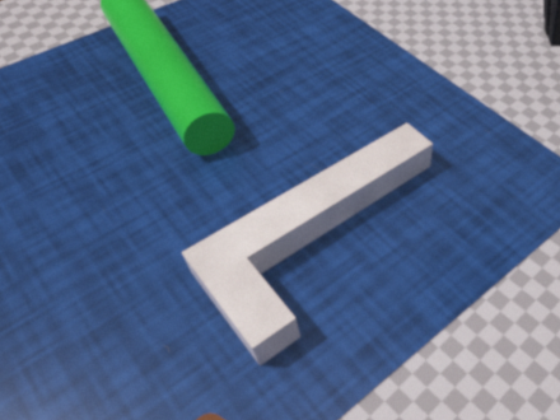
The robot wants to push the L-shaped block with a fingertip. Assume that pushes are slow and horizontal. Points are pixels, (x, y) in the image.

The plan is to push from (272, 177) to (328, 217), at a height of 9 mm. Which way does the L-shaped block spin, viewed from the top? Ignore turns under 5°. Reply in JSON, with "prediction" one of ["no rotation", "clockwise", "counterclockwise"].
{"prediction": "clockwise"}
